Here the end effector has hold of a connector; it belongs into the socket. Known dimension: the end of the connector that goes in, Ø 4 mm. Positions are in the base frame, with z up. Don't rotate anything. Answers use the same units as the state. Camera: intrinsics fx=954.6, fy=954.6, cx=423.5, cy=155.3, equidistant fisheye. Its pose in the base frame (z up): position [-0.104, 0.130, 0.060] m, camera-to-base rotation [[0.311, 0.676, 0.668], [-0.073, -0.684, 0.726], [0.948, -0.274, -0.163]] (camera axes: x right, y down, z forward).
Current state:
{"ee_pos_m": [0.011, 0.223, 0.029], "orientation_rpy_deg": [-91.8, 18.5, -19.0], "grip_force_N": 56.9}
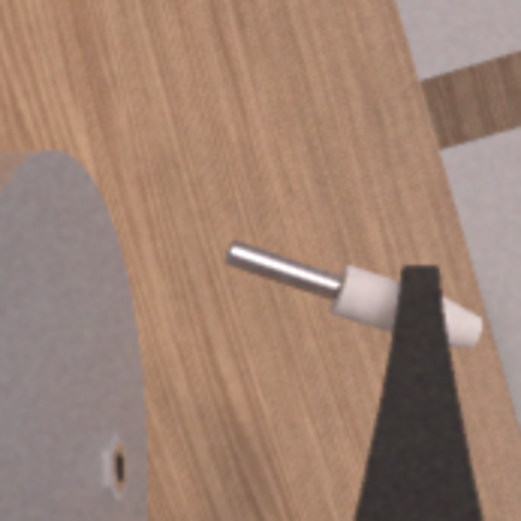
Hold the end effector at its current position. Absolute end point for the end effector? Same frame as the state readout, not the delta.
[0.011, 0.223, 0.029]
